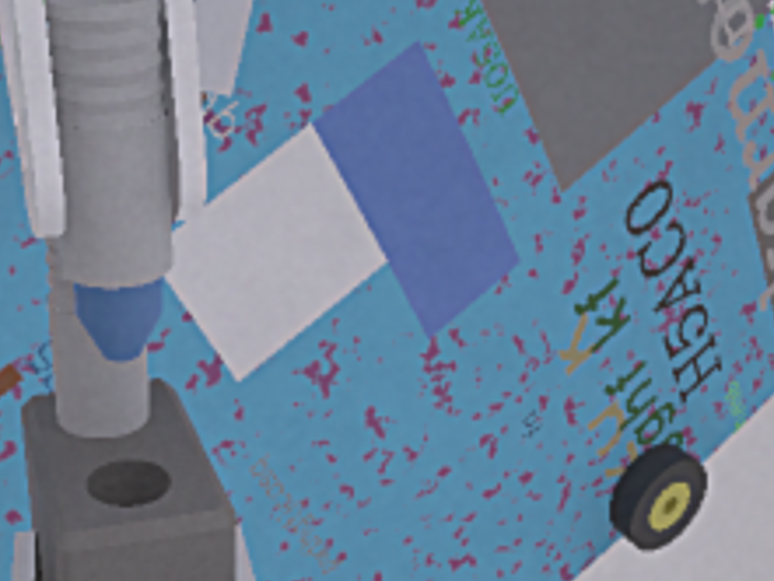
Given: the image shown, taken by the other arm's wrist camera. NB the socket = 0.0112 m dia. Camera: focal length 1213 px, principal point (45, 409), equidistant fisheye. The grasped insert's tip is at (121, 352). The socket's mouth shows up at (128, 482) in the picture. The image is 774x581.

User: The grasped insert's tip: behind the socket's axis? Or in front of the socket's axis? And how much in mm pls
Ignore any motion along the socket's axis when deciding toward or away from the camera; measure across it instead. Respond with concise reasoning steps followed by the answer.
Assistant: Tip at (121, 352), socket at (128, 482)
Gap along the axis ≈ 19.0 mm
Pushed straight in, it lands at (128, 482)
Its miss has a component of 0.0 px away from the viewer
Scale that way ≈ 4.22 px/mm
Offset = 0.0 / 4.22 = 0.0 mm
Answer: 0.0 mm

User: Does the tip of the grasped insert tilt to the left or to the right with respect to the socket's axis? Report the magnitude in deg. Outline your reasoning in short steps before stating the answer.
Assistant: Tip at (121, 352)
30 mm back along its center line: (108, 116)
If it were straight, that would be at (108, 116)
The difference has a component of 0.0 px to the left
At about 8.91 px/mm, that's 0.0 / 8.91 = 0.0 mm
Its tail end leans asin(0.0 / 30) = 0° that way
Answer: 0°

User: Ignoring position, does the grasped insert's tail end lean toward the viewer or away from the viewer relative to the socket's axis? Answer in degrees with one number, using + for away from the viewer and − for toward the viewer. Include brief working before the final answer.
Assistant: If it were straight, the grasped insert would be seen about 63° from end-on
It's seen about 63° from end-on
Its tail end leans 63 - 63 = 0°
Answer: 0

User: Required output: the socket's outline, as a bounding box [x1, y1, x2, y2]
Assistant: [85, 459, 171, 506]

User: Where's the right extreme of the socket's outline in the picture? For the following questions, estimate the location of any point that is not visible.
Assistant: (171, 480)

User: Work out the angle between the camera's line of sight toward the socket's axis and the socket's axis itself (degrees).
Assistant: 57°

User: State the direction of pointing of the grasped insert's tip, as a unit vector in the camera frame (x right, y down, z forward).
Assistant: [0.08, 0.87, 0.49]

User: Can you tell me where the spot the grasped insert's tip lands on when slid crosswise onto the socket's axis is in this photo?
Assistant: (121, 352)

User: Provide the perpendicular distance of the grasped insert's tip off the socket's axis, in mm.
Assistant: 0.0 mm
